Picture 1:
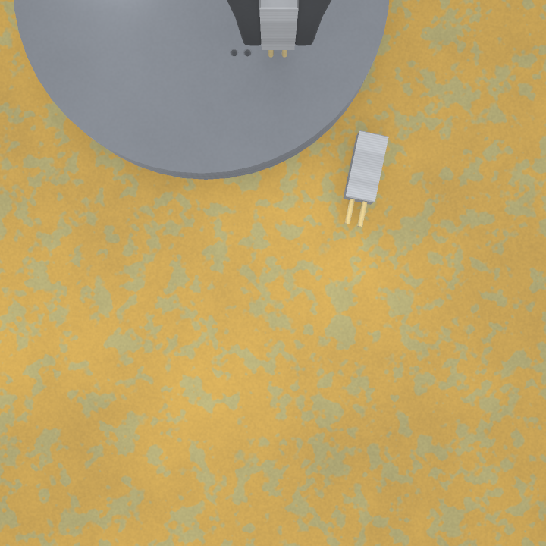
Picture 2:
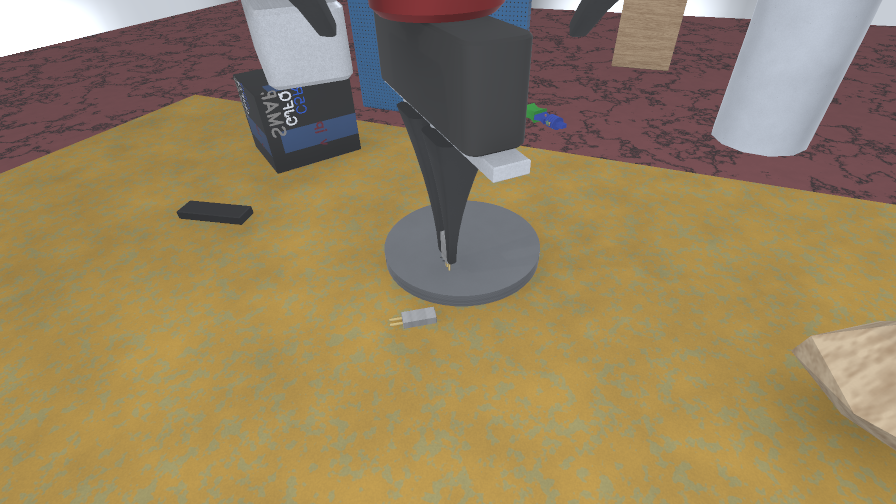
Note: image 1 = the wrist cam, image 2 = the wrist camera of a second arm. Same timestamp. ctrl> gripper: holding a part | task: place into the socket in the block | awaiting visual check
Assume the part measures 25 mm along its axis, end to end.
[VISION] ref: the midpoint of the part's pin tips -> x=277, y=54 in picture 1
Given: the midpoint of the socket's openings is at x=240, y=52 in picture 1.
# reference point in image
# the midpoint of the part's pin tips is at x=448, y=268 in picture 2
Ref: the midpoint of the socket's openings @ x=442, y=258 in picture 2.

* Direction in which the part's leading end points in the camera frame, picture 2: [0.03, 0.78, 0.63]
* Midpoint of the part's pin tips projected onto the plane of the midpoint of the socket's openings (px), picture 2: x=448, y=268
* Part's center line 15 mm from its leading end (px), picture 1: x=278, y=23
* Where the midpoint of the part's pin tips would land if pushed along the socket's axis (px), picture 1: x=277, y=54
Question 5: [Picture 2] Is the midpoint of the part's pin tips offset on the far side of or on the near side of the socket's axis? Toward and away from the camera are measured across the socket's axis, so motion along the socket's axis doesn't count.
Near side
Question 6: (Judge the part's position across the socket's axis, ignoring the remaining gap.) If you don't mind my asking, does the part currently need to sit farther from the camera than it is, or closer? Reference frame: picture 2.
farther
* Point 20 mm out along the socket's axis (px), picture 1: x=234, y=8
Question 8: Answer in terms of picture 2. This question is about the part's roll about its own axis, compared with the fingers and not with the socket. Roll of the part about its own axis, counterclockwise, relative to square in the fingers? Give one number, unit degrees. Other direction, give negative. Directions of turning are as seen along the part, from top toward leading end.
0
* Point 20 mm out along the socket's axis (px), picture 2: x=441, y=232
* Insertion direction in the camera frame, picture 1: [0.00, 0.00, 1.00]
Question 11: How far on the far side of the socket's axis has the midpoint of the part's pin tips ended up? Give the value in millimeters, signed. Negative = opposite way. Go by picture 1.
-1
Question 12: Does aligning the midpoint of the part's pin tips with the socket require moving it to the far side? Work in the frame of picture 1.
Yes
